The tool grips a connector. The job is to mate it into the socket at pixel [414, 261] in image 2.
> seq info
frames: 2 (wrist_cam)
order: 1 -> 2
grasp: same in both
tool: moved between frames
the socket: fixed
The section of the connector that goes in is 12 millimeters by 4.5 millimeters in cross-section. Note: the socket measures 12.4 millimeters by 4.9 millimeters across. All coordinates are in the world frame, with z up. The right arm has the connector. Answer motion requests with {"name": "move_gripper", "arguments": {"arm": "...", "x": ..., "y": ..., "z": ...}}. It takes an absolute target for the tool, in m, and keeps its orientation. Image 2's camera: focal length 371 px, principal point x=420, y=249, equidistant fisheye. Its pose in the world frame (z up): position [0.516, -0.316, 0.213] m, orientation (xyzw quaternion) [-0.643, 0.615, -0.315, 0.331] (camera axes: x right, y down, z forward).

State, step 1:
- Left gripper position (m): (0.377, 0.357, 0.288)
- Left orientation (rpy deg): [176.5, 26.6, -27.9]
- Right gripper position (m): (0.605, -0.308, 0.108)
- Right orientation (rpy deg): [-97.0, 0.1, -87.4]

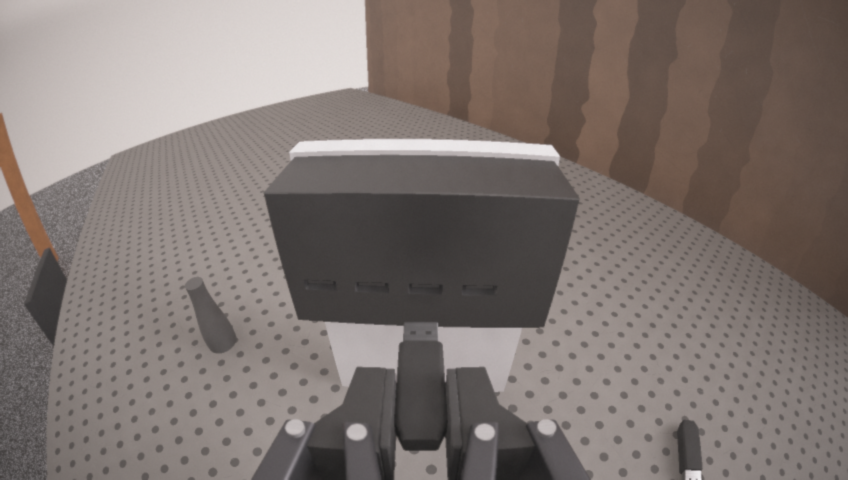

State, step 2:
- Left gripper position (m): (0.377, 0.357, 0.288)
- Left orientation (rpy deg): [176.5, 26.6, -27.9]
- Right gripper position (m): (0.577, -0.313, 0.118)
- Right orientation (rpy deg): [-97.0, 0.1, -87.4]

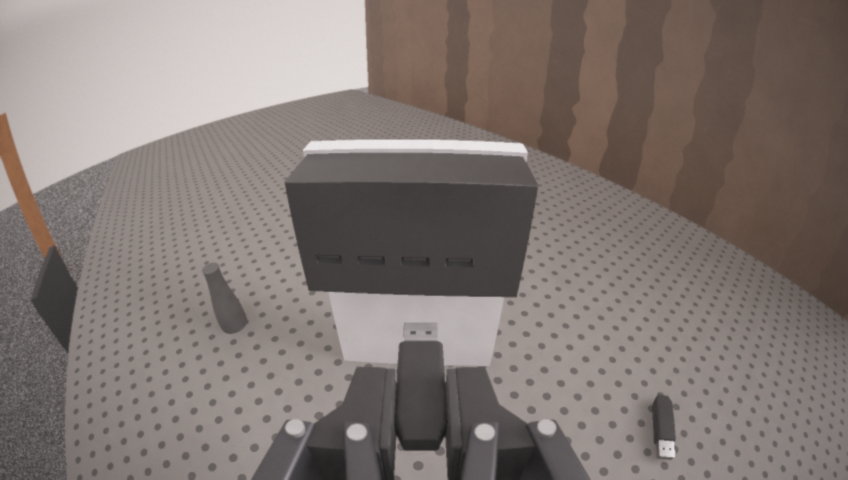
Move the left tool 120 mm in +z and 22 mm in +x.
{"name": "move_gripper", "arguments": {"arm": "left", "x": 0.399, "y": 0.357, "z": 0.408}}
